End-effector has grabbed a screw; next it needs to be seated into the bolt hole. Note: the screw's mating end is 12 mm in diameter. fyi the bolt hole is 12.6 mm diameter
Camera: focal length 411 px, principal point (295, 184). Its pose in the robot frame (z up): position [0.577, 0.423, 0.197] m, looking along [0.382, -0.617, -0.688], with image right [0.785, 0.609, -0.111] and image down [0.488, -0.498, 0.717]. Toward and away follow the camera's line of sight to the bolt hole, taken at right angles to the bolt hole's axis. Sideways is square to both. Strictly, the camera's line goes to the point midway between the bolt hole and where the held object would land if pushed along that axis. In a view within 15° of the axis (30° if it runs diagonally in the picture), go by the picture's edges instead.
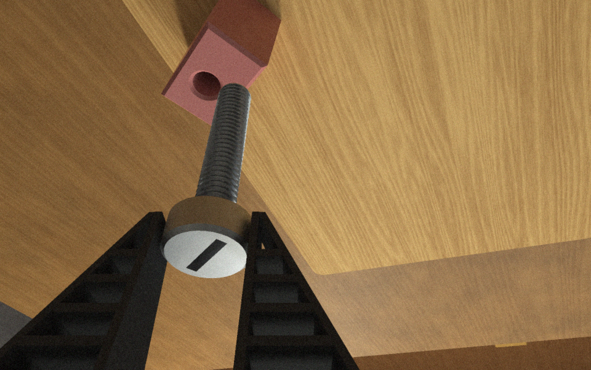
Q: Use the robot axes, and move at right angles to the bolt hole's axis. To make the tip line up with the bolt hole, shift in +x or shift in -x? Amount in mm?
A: 7.4 mm -x
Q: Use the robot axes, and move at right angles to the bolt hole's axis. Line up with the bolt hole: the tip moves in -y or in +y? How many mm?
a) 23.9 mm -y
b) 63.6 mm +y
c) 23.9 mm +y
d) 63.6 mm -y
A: a
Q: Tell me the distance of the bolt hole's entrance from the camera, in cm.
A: 19.2 cm
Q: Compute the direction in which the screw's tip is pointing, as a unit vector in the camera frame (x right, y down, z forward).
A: [0.00, -0.71, 0.70]
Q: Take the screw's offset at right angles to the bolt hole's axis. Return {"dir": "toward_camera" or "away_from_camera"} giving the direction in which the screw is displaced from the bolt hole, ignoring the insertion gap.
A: {"dir": "toward_camera"}
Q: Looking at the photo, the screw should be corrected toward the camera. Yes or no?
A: No
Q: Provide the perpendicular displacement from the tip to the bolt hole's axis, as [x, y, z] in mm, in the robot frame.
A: [-7.4, -23.9, 0.0]
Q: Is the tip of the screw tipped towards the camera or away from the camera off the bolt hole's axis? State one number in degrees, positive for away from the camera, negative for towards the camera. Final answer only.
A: 3.3
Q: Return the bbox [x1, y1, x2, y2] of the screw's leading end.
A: [219, 82, 250, 109]
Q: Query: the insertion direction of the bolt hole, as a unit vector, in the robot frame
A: [0.00, 0.00, -1.00]
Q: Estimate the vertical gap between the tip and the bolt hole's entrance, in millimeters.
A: 26.9
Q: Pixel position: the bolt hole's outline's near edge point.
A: (210, 75)
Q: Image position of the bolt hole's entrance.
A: (205, 86)
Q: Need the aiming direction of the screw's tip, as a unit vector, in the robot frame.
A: [-0.08, -0.08, -0.99]
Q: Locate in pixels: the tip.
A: (235, 96)
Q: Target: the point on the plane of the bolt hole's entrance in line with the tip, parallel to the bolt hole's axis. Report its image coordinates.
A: (248, 59)
